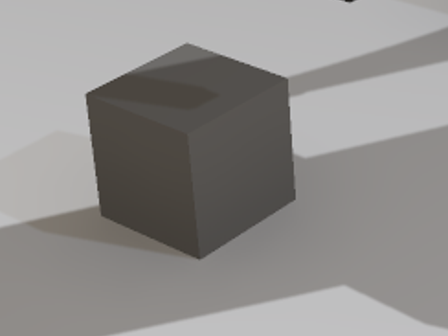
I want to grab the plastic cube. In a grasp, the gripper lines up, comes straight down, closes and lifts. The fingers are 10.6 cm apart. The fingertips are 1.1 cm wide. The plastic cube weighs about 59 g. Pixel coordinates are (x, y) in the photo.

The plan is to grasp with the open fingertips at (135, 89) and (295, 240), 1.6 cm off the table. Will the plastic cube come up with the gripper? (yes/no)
yes
